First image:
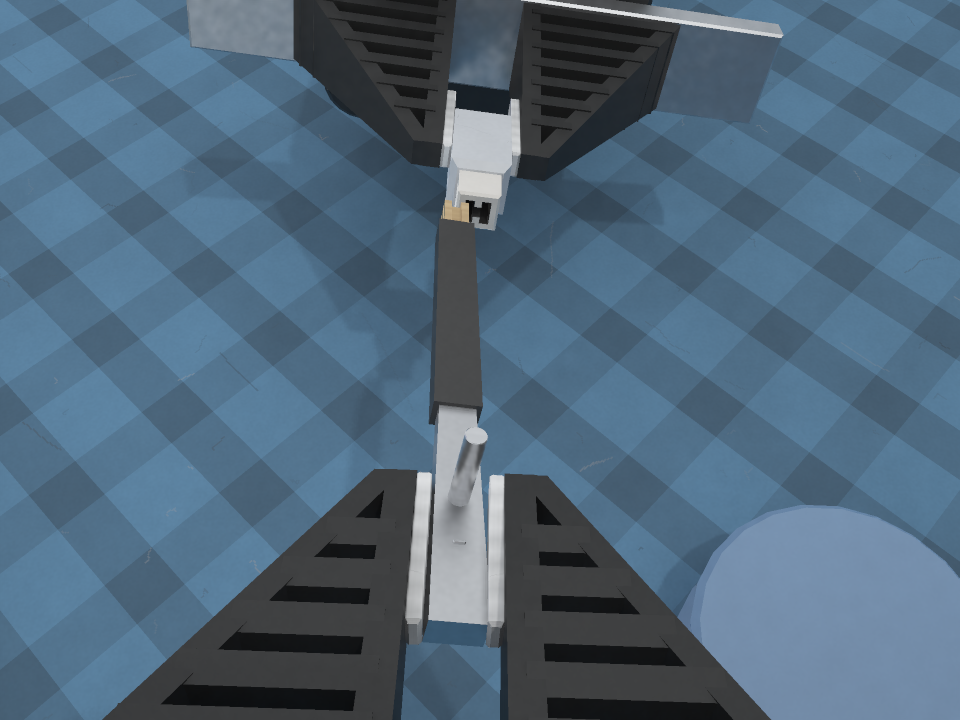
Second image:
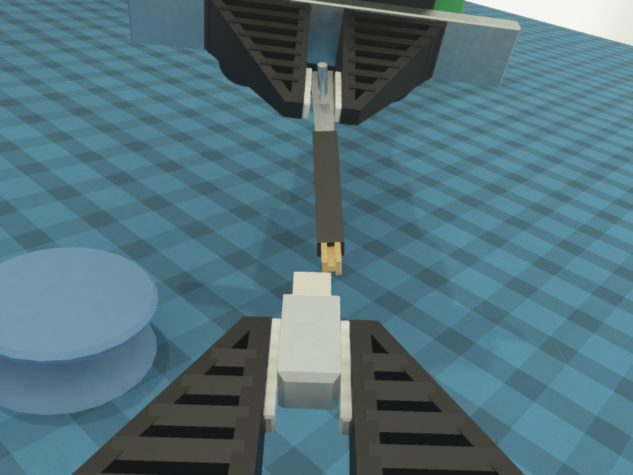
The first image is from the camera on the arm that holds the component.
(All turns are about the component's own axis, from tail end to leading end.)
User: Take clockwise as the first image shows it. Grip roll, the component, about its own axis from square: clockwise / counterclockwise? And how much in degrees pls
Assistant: clockwise, 9 degrees
